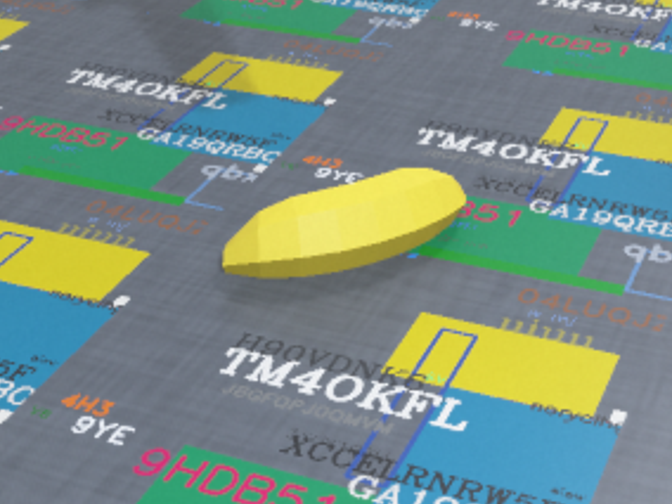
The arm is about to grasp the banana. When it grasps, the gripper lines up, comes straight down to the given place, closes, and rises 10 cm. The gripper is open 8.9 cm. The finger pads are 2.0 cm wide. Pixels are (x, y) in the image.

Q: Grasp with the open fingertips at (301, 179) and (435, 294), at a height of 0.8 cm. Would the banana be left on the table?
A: No.
